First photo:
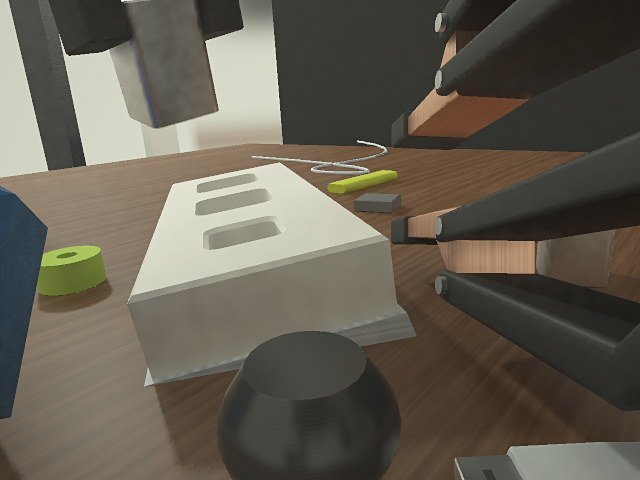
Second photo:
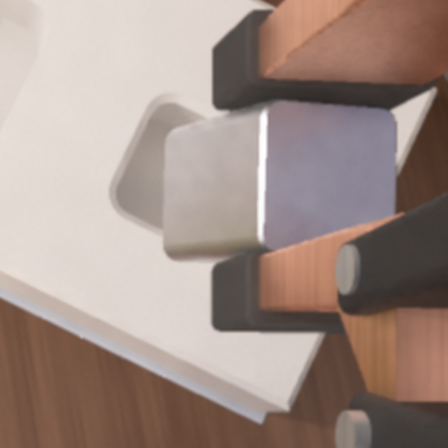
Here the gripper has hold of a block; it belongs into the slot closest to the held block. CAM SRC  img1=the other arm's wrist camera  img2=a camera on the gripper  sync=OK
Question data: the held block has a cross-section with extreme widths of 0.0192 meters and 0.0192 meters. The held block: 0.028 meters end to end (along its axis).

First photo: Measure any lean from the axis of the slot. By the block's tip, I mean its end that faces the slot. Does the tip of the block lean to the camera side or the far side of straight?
It leans to the far side, by 14.2°.
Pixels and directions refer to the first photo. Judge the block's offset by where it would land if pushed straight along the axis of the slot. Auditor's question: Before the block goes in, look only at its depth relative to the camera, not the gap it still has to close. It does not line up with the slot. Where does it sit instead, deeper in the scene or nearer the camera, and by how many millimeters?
Nearer the camera, 1.0 mm
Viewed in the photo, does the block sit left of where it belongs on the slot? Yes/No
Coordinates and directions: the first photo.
Yes
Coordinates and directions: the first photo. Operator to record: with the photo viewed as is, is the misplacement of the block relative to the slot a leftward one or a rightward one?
Leftward
